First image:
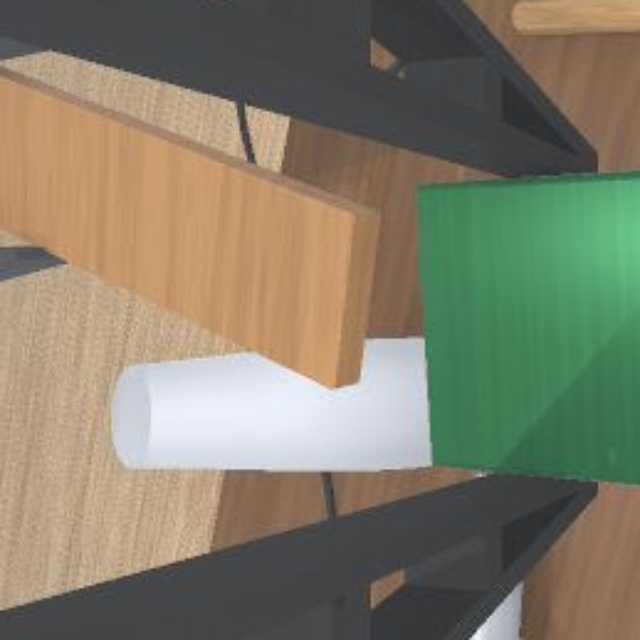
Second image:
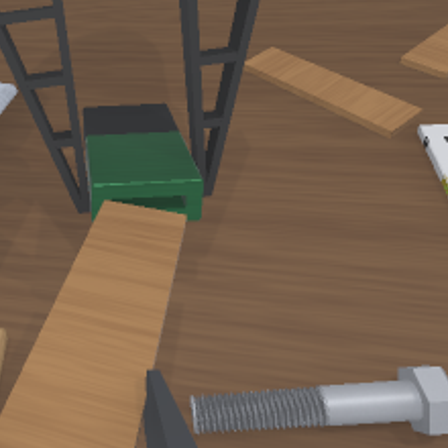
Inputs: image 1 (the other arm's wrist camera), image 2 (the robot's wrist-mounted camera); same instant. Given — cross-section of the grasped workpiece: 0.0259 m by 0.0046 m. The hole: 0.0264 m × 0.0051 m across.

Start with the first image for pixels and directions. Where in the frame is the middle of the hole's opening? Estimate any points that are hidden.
(466, 322)
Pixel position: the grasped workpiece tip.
(357, 302)
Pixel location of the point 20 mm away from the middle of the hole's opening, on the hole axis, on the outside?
(359, 320)
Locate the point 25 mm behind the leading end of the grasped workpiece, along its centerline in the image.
(235, 249)
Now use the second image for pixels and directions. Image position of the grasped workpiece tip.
(144, 213)
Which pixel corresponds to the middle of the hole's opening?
(147, 203)
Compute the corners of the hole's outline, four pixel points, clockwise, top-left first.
(108, 199), (186, 195), (185, 208), (108, 212)
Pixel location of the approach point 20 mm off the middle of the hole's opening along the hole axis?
(156, 237)
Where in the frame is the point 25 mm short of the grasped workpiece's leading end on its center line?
(127, 261)
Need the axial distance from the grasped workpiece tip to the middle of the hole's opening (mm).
14.2
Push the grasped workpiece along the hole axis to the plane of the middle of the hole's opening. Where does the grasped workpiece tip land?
(138, 190)
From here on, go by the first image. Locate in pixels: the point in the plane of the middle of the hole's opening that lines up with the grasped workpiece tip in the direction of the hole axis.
(436, 303)
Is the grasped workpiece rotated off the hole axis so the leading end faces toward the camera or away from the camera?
away
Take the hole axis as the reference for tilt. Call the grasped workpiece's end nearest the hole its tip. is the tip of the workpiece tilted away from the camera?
yes
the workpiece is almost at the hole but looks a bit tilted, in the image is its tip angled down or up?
its tip is angled down.
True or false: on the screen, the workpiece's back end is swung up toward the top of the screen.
True
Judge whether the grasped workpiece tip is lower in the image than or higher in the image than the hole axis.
higher
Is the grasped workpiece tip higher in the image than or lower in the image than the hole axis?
higher
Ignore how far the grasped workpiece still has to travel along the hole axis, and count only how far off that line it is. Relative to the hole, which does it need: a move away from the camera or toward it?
away
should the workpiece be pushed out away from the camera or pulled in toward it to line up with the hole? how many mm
pushed out away from the camera, 5.6 mm
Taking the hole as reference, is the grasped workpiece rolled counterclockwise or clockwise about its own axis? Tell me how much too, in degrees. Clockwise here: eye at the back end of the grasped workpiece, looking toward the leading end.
4° clockwise
